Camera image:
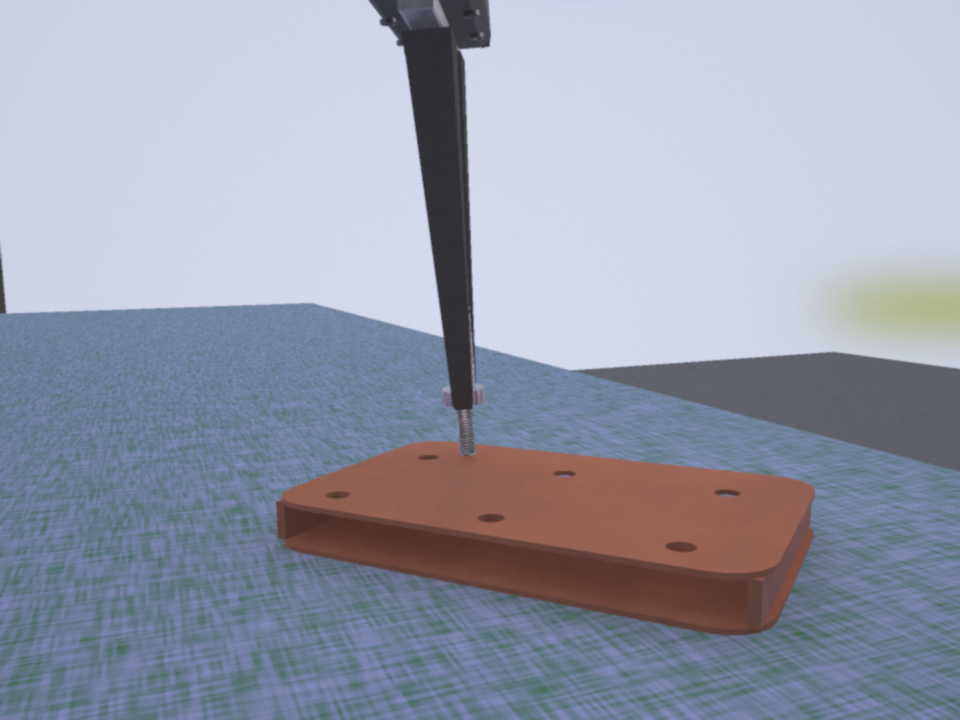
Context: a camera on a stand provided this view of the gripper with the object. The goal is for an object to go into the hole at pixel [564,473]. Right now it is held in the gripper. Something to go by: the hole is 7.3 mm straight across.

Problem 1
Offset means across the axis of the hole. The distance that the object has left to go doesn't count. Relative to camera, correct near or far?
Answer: Near

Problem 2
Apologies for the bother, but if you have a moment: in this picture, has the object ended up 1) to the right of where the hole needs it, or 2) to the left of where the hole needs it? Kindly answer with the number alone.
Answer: 2

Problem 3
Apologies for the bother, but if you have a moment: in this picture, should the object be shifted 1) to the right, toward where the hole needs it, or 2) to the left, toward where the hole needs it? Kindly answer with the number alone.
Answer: 1

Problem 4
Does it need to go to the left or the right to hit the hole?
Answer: right

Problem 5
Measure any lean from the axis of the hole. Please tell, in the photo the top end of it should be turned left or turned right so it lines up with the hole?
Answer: right
